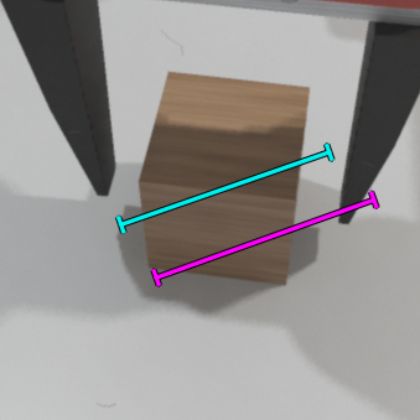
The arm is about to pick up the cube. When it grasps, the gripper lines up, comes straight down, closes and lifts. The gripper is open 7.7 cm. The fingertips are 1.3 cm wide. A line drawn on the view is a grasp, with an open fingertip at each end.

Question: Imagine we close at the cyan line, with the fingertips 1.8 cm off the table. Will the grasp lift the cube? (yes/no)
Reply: yes
